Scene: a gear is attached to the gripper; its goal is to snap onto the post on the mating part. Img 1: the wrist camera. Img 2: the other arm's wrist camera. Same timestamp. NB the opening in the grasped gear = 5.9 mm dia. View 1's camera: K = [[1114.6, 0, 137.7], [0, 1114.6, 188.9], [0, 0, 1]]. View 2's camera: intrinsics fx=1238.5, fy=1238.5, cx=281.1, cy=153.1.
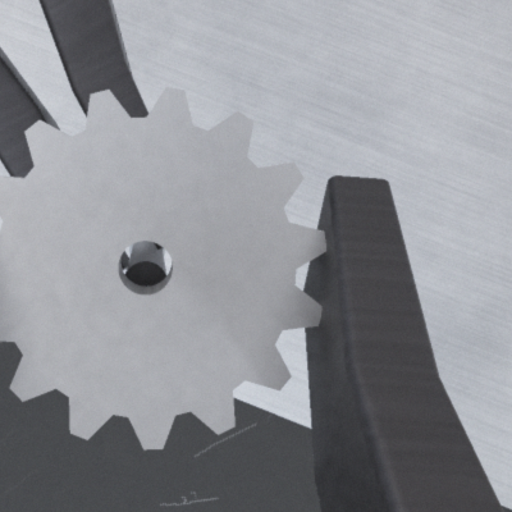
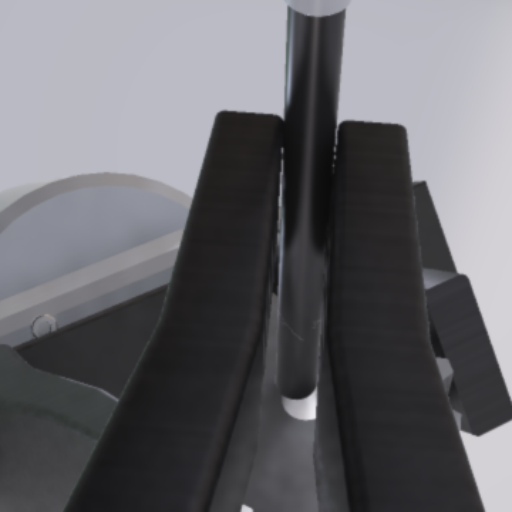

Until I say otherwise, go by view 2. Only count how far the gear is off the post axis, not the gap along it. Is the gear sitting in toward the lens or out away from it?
in
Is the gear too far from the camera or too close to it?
Too close to the camera, by 2.3 mm.
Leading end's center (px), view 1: (146, 261)
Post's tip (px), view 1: (145, 283)
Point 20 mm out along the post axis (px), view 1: (144, 302)
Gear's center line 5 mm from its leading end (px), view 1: (145, 264)
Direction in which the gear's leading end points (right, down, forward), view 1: [0.02, -0.01, 1.00]
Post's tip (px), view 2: (296, 381)
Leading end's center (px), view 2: (305, 399)
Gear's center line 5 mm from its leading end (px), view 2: (303, 419)
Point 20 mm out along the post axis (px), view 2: (291, 458)
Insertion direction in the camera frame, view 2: [0.02, -0.67, -0.74]
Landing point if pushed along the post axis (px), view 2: (305, 398)
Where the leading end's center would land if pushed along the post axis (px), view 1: (146, 261)
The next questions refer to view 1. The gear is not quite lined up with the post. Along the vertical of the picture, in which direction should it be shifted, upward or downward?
Downward
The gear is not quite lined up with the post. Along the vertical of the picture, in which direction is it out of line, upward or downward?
Upward
